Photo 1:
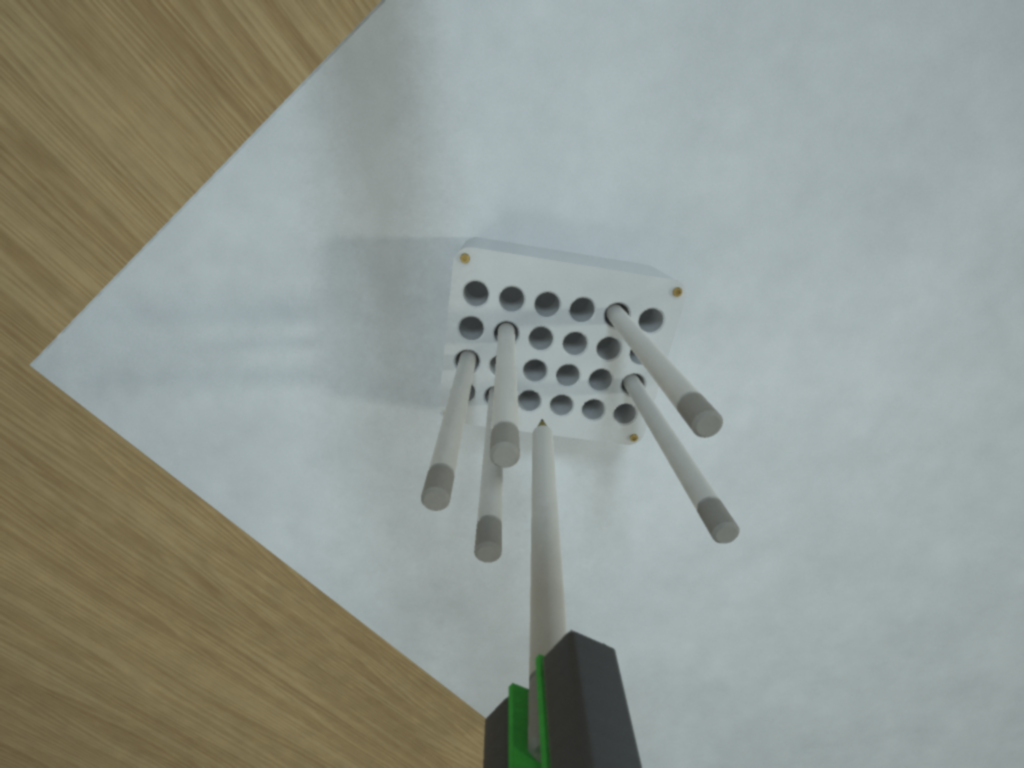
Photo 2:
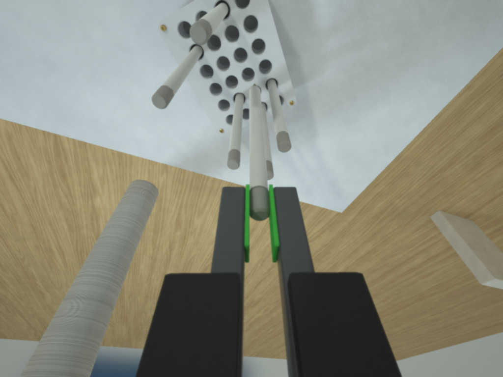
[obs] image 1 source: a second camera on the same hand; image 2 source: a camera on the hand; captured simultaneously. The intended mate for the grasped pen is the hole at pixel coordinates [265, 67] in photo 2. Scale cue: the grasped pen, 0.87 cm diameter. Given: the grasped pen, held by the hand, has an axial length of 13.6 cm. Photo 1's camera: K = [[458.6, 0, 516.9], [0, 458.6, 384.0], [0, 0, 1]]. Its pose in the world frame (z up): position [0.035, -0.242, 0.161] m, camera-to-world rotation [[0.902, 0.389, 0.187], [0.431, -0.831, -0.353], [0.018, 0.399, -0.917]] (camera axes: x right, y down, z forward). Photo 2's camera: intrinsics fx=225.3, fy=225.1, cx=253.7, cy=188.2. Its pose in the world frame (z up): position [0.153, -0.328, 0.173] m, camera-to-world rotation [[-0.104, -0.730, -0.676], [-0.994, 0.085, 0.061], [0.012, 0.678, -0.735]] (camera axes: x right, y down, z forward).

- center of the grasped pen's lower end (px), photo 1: x=542, y=419
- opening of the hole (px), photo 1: x=529, y=401
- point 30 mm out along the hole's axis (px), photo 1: x=531, y=428
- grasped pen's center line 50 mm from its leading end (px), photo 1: x=544, y=482
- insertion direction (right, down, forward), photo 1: [-0.02, -0.40, 0.92]
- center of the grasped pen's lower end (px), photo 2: x=254, y=84
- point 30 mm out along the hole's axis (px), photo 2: x=267, y=76
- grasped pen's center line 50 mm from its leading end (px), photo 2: x=255, y=113
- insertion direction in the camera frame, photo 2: [-0.01, -0.68, 0.73]
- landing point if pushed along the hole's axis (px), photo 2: x=253, y=69
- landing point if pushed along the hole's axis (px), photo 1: x=536, y=383
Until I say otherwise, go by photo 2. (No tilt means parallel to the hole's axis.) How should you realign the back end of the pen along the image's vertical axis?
Tilt it up
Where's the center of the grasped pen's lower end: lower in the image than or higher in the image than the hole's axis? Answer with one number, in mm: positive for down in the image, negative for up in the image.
2
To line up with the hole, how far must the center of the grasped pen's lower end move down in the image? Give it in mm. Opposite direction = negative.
-2
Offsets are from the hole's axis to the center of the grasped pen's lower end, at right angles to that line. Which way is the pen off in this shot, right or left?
It's off to the left.
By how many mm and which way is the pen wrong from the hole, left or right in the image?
11 mm left
